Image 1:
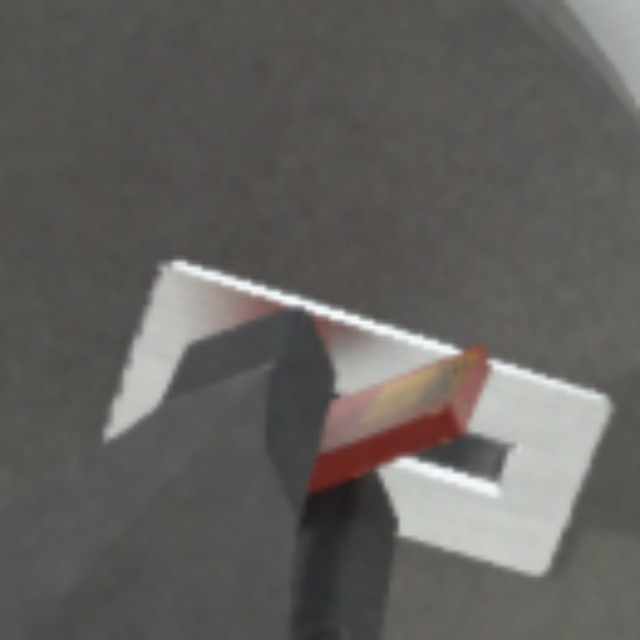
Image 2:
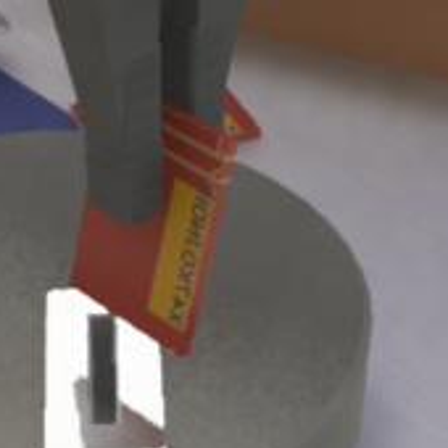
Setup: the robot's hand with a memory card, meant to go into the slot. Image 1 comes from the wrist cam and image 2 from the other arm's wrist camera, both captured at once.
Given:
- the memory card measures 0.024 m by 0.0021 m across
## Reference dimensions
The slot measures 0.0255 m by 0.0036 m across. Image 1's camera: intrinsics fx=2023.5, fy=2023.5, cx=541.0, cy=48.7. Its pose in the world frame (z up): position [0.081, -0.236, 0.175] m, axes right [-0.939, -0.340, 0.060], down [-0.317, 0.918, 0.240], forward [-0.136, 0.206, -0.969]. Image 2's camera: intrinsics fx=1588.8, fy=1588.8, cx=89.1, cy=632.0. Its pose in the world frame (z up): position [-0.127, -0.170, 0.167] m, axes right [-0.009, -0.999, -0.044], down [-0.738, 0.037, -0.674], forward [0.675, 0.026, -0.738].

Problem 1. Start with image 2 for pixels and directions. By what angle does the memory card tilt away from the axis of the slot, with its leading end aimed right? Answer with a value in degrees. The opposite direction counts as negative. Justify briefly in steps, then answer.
Leading end at (127, 320)
30 mm back along its center line: (168, 121)
If it were straight, that would be at (121, 135)
The difference has a component of 48.4 px right
At about 7.45 px/mm, that's 48.4 / 7.45 = 6.5 mm
Its tail end leans asin(6.5 / 30) = 13° that way, so its leading end points left
Final answer: -13
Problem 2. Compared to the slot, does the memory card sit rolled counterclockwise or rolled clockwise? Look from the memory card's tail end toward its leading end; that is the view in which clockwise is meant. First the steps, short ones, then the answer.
Across its leading end, its midline runs from (73, 285) to (183, 357)
Matched to the slot, that would run from (124, 284) to (130, 359)
So it's rolled about 41° counterclockwise
Final answer: counterclockwise
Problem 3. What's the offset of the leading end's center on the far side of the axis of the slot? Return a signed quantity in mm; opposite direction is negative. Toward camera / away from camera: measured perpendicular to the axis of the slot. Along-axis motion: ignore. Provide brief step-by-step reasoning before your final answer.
Image 2: leading end at (127, 320), slot at (103, 365)
Image 1: leading end at (346, 409), slot at (359, 425)
Let g be the gap along the axis, d the offset away from image 2's camera, and s the offset to the right in image 2
s ≈ 3.8 mm
In image 2 it looks 6.4 mm out along the axis: 0.79 g + 0.62 d - 0.01 s = 6.4
In image 1 it looks -1.1 mm across the axis (right is positive): -0.97 d + 0.26 s = -1.1
Solving: g = 6.5 mm, d = 2.2 mm
Final answer: 2.2
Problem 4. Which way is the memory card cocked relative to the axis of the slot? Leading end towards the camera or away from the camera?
towards
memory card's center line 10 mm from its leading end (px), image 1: (329, 430)
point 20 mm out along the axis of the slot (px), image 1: (351, 539)
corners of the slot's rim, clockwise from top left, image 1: (218, 360), (511, 450), (496, 488), (204, 399)
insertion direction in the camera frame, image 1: [-0.06, -0.24, 0.97]
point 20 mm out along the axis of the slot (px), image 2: (97, 251)
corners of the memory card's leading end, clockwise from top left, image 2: (68, 286), (79, 284), (188, 355), (178, 358)
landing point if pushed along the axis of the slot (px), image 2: (128, 355)
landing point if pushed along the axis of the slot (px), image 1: (349, 376)
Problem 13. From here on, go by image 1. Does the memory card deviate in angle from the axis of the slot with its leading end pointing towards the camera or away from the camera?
away
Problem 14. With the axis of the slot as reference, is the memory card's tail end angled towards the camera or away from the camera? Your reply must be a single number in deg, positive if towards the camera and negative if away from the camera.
15
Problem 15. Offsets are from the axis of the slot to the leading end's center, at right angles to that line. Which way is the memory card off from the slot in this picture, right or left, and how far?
Left, 1.1 mm
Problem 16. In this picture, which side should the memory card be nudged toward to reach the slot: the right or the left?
It should be nudged toward the right.
